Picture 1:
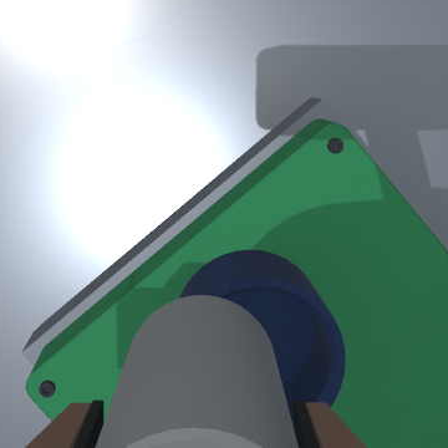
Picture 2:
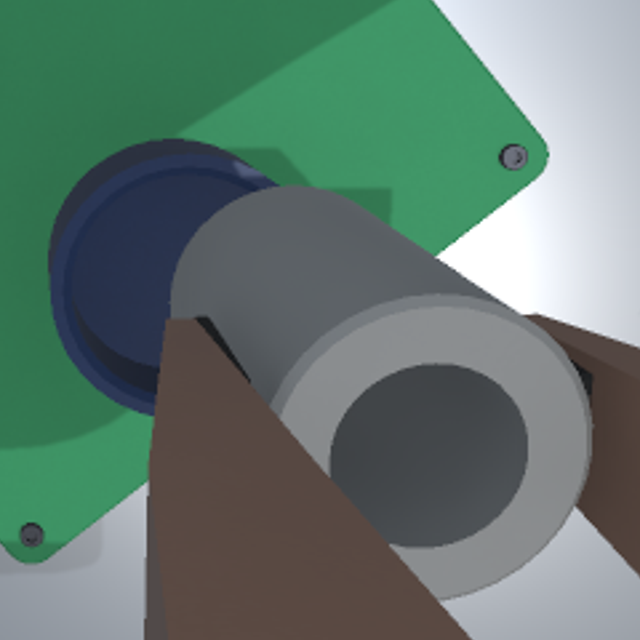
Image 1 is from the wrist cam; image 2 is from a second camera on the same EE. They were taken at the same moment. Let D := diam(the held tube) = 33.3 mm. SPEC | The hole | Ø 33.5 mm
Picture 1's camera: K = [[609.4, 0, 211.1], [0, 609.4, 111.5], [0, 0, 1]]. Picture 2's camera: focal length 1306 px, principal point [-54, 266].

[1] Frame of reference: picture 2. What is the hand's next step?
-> Swing the held tube's back end 3.0 deg left and 3.2 deg up in the image, pivoting on its tip. Shift the held tube 14 mm left. Then slide it straight in.
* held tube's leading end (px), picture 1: [201, 369]
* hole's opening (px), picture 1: [260, 363]
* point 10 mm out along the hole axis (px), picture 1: [266, 384]
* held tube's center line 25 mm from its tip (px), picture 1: [199, 428]
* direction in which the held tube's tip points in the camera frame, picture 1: [0.00, 0.00, 1.00]
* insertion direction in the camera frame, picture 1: [-0.05, -0.06, 1.00]
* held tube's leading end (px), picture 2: [286, 300]
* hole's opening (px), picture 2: [186, 289]
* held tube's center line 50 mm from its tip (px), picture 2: [402, 428]
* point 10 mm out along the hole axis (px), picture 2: [195, 304]
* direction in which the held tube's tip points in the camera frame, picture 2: [0.01, -0.25, 0.97]
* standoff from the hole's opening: 4 mm
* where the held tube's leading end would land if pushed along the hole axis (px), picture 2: [281, 294]
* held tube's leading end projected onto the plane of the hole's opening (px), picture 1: [200, 361]

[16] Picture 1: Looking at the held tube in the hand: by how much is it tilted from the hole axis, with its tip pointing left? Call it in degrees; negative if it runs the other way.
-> -2.4

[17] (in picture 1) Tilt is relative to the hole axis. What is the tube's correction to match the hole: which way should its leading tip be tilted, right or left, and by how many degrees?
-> Left, 2.4 degrees

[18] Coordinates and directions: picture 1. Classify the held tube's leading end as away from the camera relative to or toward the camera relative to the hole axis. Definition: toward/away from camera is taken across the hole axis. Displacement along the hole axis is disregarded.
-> toward
